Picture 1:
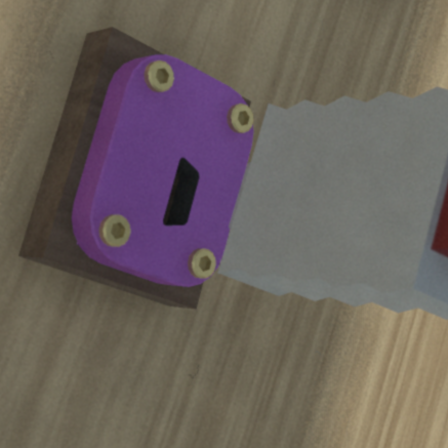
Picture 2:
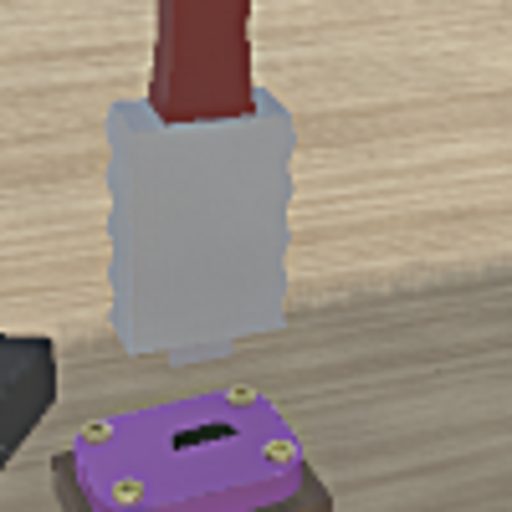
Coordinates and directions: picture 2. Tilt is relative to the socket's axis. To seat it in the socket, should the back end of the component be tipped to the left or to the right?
left
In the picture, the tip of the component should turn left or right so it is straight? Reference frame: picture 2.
right
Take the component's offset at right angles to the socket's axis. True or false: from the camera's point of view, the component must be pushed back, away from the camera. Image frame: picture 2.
False
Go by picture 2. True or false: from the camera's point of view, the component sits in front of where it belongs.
False
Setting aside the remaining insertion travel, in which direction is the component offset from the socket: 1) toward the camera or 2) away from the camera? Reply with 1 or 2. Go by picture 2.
2
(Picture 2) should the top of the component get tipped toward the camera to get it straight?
no
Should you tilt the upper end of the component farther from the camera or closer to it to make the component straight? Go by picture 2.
farther
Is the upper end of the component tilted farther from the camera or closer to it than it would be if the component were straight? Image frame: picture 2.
closer
